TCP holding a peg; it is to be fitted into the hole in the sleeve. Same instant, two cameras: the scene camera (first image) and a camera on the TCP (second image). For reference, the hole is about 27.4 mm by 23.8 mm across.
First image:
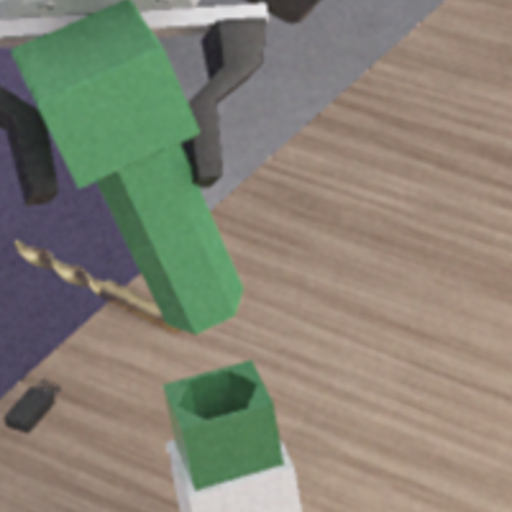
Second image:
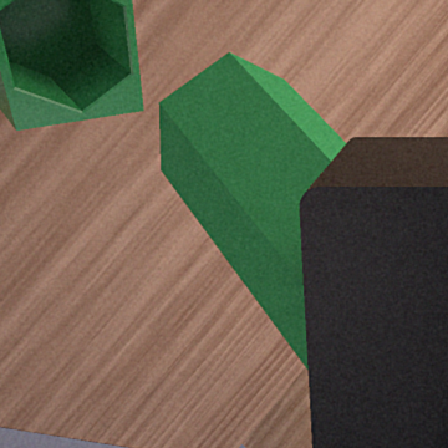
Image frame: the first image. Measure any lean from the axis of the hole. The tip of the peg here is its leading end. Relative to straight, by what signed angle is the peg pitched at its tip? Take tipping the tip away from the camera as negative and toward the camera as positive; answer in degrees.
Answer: -2°
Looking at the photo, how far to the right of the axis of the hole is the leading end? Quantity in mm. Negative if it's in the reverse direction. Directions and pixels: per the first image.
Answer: 1
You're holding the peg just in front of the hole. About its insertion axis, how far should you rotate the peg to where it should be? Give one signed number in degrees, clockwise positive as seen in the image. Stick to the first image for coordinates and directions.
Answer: +2°
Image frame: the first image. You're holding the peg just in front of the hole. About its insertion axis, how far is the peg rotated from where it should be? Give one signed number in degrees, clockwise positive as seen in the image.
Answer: -2°
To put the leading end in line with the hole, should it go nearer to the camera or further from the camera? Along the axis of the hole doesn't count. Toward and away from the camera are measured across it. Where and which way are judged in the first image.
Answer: further
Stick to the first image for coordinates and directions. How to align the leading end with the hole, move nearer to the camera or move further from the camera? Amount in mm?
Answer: 11 mm further
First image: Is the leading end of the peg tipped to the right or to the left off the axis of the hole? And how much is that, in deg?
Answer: 11° right
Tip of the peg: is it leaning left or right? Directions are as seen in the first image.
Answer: Right.
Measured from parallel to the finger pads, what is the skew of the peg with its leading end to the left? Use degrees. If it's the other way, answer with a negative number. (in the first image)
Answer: -22
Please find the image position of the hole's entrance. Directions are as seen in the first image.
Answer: (217, 393)
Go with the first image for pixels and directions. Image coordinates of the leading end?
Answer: (205, 306)
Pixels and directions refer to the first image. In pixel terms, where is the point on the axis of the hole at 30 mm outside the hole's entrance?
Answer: (203, 321)
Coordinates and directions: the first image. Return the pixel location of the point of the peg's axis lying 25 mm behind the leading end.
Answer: (177, 246)
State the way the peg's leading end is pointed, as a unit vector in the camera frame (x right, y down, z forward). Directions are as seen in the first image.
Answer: [0.23, 0.73, 0.64]
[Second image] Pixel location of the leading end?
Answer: (223, 124)
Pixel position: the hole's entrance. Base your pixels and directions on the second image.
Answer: (70, 46)
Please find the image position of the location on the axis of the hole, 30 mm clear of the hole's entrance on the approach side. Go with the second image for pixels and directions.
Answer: (133, 104)
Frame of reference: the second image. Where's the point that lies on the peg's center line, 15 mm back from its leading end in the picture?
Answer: (269, 178)
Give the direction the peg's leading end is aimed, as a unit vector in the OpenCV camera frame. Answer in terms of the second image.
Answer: [-0.59, -0.71, 0.38]
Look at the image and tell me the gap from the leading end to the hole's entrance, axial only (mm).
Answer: 43
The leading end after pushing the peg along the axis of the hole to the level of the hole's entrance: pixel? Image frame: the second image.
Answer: (122, 42)
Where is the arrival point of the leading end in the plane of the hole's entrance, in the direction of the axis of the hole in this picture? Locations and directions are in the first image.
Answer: (225, 411)
